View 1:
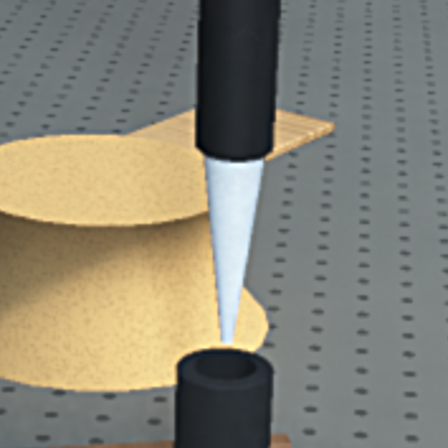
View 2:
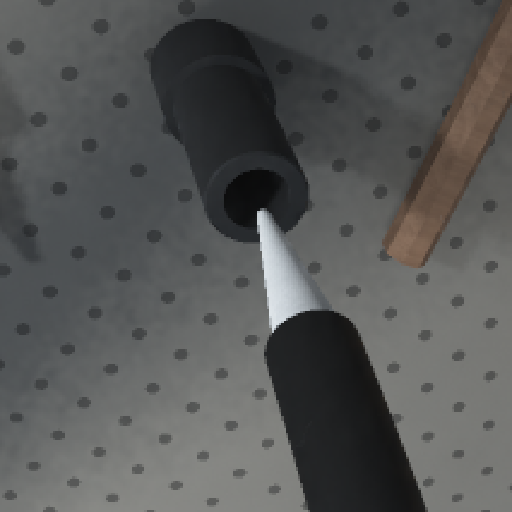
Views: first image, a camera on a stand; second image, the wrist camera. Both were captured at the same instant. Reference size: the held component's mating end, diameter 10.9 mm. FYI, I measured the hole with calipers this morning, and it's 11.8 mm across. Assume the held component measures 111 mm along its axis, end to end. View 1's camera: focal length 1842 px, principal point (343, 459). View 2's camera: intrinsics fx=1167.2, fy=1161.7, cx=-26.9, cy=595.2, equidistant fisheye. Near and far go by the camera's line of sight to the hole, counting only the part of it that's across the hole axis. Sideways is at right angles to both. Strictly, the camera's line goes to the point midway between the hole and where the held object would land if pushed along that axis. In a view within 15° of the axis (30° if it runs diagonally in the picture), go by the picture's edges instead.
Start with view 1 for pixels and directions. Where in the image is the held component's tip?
(226, 341)
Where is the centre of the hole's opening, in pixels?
(225, 366)
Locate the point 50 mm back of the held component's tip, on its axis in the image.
(237, 72)
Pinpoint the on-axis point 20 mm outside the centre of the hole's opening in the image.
(229, 264)
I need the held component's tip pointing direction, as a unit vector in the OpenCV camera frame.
[-0.06, 0.89, 0.46]
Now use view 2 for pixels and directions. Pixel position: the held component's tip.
(263, 215)
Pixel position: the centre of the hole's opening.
(257, 199)
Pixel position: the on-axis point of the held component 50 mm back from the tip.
(333, 409)
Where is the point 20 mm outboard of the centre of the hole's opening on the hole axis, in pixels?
(281, 263)
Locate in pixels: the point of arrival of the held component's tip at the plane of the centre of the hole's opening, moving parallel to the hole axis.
(257, 199)
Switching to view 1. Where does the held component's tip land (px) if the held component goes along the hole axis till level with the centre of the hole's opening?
(225, 366)
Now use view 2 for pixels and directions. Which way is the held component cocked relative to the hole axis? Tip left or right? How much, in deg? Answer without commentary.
0.0°
